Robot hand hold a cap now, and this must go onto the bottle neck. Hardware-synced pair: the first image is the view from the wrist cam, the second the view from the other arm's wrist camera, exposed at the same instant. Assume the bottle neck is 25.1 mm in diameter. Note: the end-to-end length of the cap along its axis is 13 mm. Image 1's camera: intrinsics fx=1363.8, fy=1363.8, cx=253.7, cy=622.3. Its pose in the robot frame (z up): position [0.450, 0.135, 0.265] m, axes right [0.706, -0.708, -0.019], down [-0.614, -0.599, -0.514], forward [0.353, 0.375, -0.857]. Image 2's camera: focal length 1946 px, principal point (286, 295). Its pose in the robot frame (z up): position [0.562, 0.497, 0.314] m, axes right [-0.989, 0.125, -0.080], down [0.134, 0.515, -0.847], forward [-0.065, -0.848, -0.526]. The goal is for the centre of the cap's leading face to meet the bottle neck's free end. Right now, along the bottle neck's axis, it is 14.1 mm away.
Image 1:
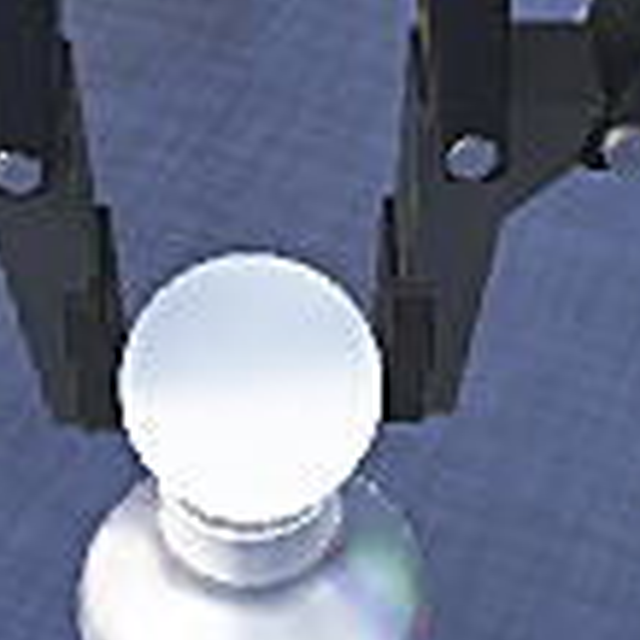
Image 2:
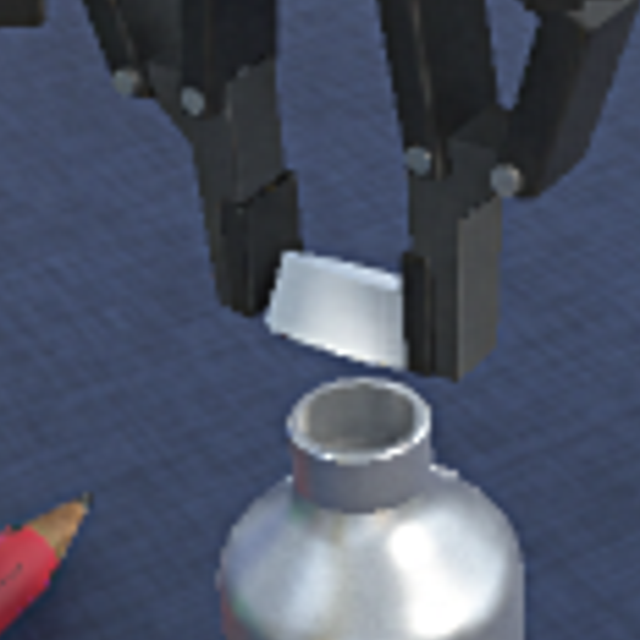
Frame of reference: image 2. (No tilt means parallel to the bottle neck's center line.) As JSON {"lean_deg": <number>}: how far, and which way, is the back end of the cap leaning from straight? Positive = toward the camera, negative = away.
{"lean_deg": -26}

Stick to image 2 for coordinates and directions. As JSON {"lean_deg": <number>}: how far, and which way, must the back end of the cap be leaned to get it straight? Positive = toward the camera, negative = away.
{"lean_deg": 26}

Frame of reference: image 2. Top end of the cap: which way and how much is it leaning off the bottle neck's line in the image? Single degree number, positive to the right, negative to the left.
19°

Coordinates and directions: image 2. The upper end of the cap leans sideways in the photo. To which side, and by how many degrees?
Right, 19°

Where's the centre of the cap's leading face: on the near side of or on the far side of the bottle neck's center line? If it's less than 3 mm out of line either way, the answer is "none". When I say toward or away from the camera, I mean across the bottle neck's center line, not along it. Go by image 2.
none
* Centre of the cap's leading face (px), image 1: (252, 400)
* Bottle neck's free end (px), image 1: (249, 462)
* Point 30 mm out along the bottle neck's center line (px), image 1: (243, 308)
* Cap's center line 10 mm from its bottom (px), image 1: (251, 389)
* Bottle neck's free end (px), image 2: (358, 416)
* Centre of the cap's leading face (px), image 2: (352, 347)
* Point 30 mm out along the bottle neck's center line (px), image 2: (347, 272)
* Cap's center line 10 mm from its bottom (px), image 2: (368, 291)
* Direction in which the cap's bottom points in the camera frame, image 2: [-0.26, 0.96, 0.10]
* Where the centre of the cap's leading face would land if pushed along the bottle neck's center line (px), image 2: (357, 413)
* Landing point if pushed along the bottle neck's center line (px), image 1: (254, 467)

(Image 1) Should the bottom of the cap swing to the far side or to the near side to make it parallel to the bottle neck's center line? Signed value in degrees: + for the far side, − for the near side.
-32
